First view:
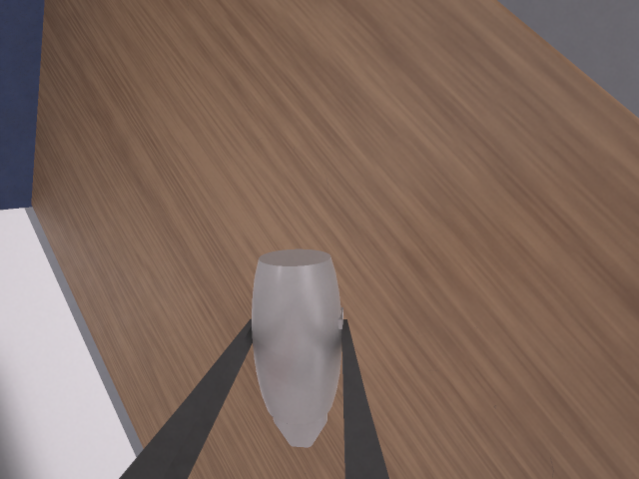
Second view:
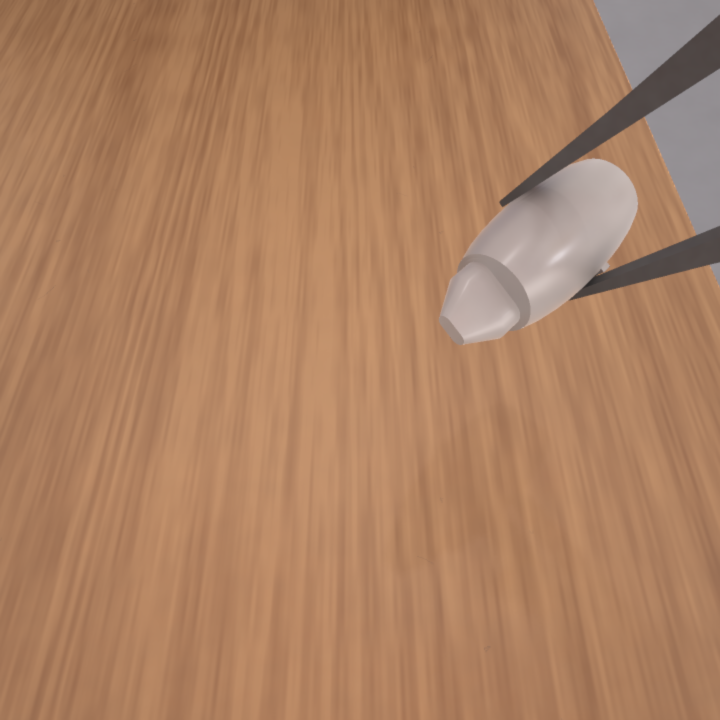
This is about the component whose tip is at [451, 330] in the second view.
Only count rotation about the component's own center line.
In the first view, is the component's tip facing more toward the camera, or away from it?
away
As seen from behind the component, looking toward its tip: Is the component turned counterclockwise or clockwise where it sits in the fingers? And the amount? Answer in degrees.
clockwise, 3 degrees
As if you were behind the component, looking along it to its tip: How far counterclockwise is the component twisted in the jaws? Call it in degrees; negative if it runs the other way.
-3
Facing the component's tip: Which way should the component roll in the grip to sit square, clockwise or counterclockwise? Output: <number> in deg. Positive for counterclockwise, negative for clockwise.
-3
